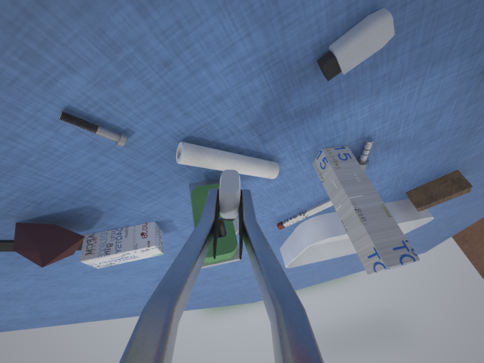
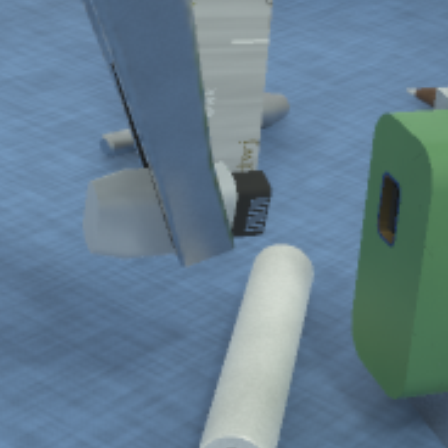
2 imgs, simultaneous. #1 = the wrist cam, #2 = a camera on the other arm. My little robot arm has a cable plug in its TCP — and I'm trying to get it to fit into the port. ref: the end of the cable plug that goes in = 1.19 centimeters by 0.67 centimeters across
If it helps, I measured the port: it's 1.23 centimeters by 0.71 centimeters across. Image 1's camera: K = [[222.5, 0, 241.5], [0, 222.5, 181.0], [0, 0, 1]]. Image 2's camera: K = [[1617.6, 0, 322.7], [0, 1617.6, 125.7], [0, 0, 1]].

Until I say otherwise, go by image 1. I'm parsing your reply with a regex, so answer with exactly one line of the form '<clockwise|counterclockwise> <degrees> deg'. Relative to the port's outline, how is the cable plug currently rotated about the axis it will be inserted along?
clockwise 12.9 deg
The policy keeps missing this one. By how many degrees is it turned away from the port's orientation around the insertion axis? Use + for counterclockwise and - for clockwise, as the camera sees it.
-12.9°
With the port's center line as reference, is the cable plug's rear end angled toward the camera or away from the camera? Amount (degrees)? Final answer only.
away, 0.2°
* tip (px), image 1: (229, 211)
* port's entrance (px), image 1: (219, 227)
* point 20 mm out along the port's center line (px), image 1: (218, 215)
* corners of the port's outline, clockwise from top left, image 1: (212, 220), (222, 218), (225, 235), (215, 237)
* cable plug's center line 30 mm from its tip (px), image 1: (229, 184)
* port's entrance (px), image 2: (388, 209)
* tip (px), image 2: (262, 202)
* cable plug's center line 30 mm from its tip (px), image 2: (108, 216)
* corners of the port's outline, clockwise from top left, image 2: (384, 172), (400, 188), (392, 246), (377, 229)
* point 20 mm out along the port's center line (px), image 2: (291, 217)
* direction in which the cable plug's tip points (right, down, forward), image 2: [0.92, -0.06, 0.39]
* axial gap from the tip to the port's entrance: 23 mm
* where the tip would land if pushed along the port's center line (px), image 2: (374, 193)
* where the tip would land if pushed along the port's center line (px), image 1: (228, 226)
